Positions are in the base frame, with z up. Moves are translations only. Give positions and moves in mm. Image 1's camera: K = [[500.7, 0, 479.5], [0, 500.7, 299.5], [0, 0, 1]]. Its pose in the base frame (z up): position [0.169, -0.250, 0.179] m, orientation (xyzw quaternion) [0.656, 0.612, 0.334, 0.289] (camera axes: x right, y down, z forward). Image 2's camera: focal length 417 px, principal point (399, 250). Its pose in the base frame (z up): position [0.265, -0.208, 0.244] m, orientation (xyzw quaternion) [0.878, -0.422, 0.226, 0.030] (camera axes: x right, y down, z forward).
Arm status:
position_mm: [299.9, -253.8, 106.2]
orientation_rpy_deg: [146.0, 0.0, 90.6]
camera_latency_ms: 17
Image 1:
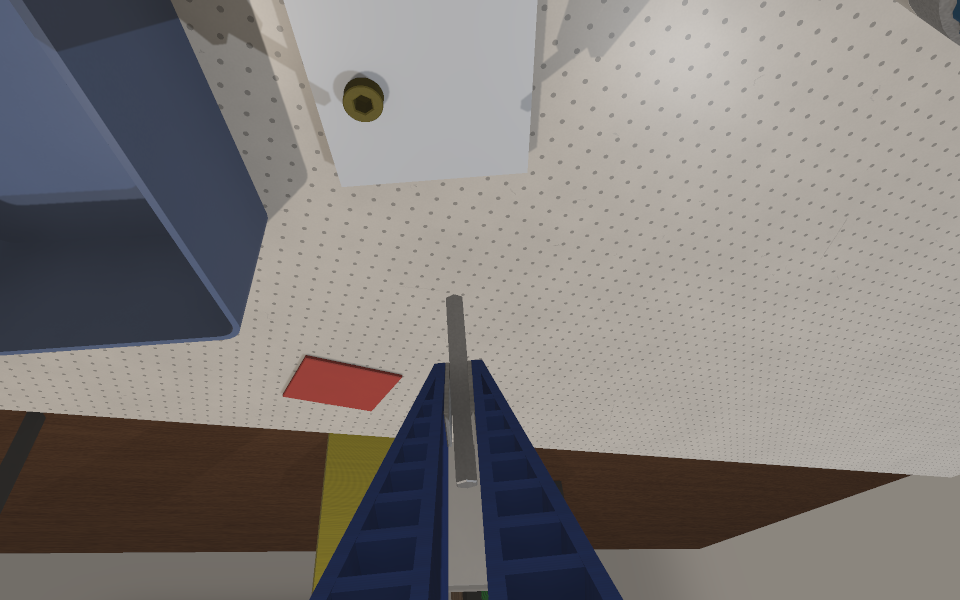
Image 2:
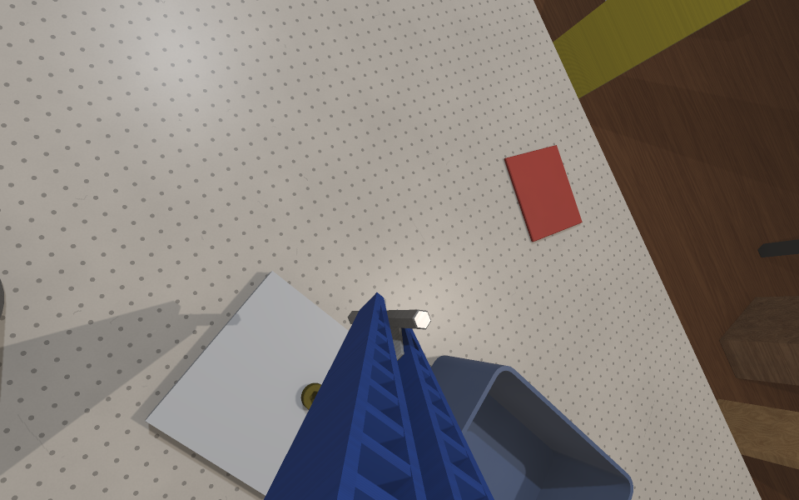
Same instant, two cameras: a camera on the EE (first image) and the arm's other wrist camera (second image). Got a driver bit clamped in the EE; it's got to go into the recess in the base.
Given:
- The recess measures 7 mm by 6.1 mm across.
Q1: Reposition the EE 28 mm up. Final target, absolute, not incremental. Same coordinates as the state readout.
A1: [299.9, -253.8, 134.2]
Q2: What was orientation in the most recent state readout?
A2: [146.0, 0.0, 90.6]
